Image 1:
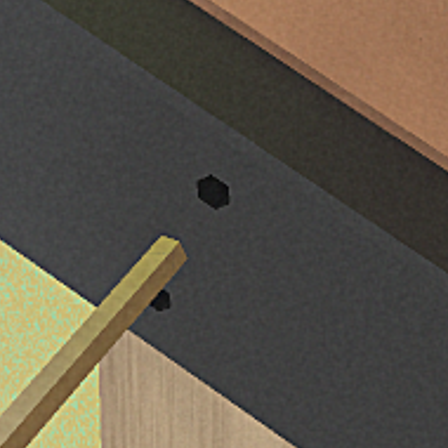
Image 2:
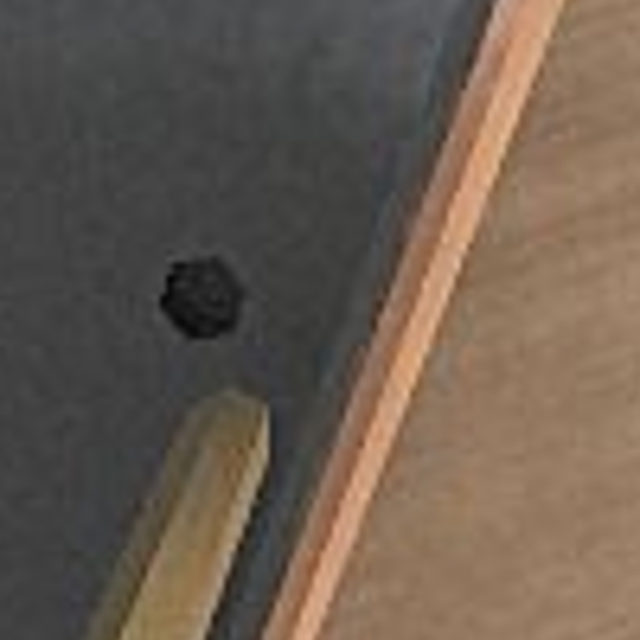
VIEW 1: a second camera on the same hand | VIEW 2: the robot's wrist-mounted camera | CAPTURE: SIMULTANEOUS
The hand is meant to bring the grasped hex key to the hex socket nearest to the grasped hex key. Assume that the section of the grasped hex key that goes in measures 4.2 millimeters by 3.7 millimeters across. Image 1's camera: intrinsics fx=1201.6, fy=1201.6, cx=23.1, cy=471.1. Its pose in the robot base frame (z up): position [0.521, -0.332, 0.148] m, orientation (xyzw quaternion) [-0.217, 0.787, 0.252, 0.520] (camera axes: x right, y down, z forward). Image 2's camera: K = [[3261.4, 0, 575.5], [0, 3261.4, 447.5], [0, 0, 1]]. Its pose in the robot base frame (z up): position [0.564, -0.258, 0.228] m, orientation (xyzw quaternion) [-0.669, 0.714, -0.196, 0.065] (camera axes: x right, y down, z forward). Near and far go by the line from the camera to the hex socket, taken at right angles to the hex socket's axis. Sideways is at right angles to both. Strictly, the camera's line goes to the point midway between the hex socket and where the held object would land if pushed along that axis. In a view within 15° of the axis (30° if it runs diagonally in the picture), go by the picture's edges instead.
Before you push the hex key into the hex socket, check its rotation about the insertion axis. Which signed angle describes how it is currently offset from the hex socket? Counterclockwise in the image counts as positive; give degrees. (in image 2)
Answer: +20.5°
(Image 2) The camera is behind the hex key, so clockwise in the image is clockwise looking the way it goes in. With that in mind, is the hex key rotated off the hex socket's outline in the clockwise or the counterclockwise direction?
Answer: It's rotated off in the counterclockwise direction.
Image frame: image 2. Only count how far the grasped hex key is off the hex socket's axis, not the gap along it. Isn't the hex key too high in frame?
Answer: No
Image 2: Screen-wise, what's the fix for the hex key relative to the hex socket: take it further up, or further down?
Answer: Take it further up on the screen.
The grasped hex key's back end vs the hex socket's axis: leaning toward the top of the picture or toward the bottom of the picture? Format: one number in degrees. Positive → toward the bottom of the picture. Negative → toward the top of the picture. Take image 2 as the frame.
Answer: 1.3
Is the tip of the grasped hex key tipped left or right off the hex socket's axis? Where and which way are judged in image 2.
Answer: Left
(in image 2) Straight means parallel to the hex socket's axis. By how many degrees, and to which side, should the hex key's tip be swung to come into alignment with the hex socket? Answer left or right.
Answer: 3.2 degrees, right
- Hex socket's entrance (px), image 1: [213, 192]
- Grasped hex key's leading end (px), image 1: [170, 251]
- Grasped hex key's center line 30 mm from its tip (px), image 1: [19, 424]
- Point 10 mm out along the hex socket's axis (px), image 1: [171, 241]
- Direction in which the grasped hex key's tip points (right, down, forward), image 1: [0.54, -0.64, 0.56]
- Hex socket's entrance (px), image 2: [202, 299]
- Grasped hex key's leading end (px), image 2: [231, 427]
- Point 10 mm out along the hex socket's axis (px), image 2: [168, 338]
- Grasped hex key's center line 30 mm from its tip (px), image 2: [150, 627]
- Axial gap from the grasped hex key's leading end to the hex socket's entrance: 15.7 mm
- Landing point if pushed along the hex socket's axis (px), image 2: [279, 357]
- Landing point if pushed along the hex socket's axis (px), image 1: [238, 171]
